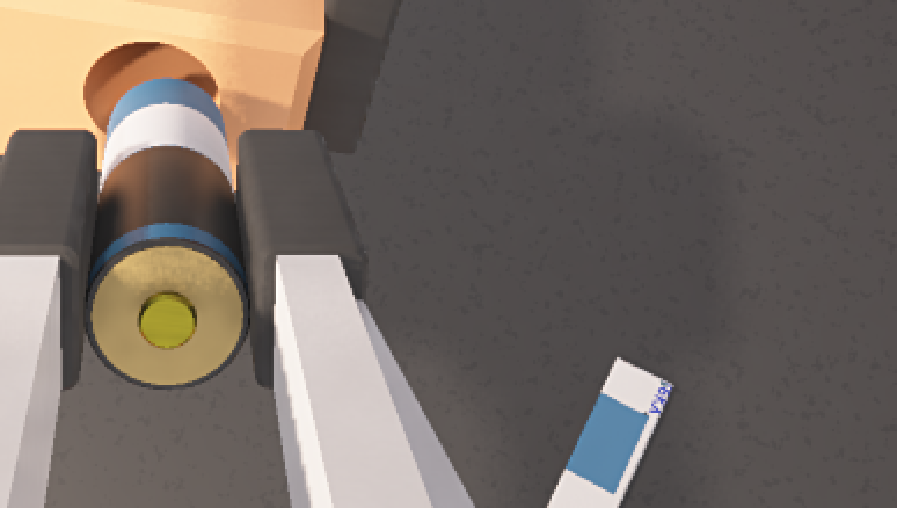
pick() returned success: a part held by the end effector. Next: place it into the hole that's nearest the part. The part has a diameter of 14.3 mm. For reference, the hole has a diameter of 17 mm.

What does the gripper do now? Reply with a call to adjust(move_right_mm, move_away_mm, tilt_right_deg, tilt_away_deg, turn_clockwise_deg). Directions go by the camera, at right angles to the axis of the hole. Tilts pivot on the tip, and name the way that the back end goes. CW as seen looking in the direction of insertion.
adjust(-2.6, -1.6, -3, 21, 0)
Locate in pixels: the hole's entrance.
(151, 98)
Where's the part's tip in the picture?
(166, 133)
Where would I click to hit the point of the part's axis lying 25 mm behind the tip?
(166, 208)
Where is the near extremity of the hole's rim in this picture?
(160, 42)
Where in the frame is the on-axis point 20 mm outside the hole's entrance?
(131, 204)
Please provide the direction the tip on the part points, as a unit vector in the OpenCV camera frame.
[-0.04, -0.25, 0.97]
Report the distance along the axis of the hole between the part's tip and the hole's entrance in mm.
4.4 mm
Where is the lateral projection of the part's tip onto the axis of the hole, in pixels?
(147, 119)
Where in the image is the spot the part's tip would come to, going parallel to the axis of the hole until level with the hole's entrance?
(170, 111)
